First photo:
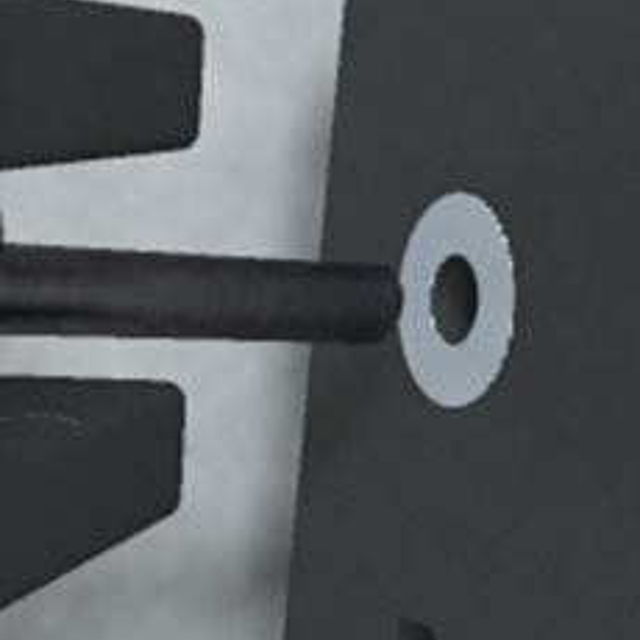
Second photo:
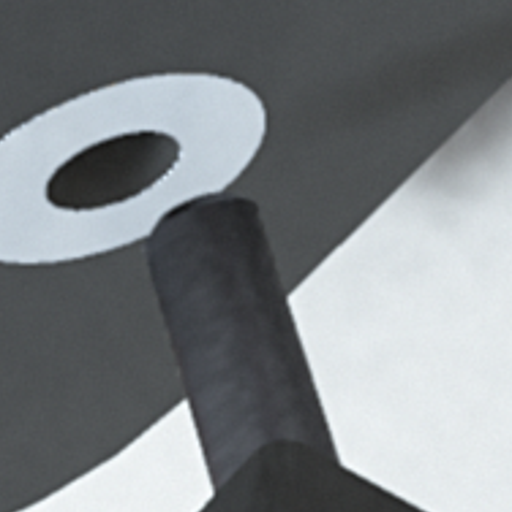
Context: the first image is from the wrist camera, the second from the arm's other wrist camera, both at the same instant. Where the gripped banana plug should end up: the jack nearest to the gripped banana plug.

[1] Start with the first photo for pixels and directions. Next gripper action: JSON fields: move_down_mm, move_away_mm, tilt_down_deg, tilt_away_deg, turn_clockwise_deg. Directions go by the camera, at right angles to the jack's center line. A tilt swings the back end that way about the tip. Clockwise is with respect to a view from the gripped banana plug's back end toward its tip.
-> {"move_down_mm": -0.1, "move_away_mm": -2.5, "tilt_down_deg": 6, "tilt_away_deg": -2, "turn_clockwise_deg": 0}
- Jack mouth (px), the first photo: (455, 299)
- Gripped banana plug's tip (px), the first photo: (390, 304)
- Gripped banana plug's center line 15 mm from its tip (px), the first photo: (45, 290)
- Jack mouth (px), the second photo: (113, 170)
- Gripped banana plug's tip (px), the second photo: (196, 211)
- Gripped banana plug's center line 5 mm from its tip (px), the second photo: (238, 350)
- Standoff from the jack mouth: 1.9 mm
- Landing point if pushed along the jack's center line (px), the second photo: (179, 164)
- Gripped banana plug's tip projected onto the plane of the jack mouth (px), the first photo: (428, 302)
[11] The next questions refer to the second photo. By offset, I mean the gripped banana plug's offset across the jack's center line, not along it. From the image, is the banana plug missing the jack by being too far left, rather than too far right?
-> No
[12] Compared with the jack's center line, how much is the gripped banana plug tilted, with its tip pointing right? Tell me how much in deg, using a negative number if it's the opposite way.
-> 2
